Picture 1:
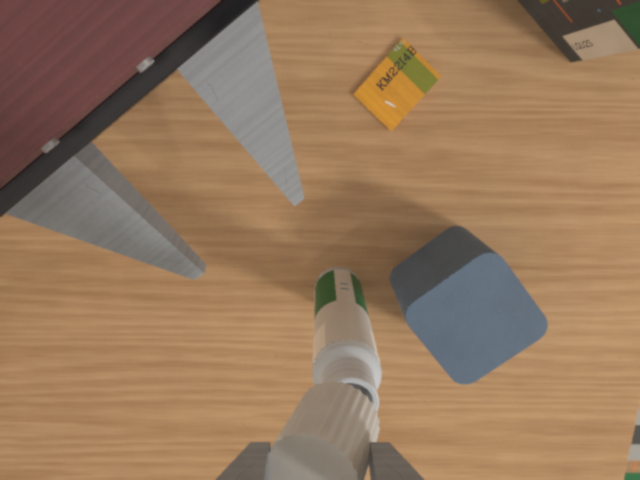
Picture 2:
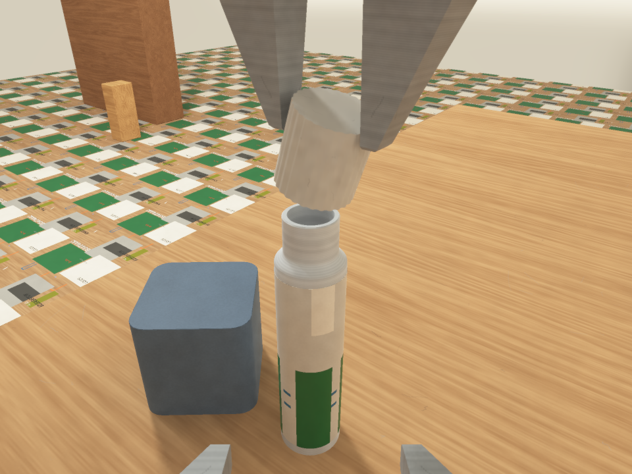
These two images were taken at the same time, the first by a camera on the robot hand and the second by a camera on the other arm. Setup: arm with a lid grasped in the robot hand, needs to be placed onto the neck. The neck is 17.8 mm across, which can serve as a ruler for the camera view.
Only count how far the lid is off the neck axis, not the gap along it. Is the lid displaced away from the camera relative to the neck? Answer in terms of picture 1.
No

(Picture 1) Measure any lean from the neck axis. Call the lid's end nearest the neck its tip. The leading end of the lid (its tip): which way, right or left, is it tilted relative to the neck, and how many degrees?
Right, 18°

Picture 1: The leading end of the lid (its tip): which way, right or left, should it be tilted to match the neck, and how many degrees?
Left, 18°

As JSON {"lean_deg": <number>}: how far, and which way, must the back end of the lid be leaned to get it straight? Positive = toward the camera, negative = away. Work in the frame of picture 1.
{"lean_deg": -3}

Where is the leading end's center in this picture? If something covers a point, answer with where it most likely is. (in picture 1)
(338, 418)

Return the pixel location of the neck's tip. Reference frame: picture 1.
(350, 404)

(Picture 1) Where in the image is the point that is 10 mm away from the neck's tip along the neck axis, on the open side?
(352, 425)

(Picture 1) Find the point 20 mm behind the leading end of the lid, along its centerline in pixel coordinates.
(316, 467)

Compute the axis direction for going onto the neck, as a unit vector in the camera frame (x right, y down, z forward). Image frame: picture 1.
[0.00, -0.26, 0.96]

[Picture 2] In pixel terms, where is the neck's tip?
(310, 214)

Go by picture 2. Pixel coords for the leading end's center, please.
(314, 184)

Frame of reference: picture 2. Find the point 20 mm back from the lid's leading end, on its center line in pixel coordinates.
(333, 121)

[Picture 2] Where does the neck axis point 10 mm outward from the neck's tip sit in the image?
(310, 183)

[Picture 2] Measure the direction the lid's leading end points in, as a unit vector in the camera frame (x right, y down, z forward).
[-0.24, 0.73, 0.64]

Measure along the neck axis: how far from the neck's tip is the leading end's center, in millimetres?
12.0 mm

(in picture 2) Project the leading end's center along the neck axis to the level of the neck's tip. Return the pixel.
(314, 222)

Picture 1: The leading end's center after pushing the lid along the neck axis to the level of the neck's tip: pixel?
(337, 393)

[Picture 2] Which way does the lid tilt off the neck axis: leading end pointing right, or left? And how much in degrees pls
Left, 14°

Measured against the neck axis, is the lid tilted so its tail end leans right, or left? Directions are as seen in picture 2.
Right
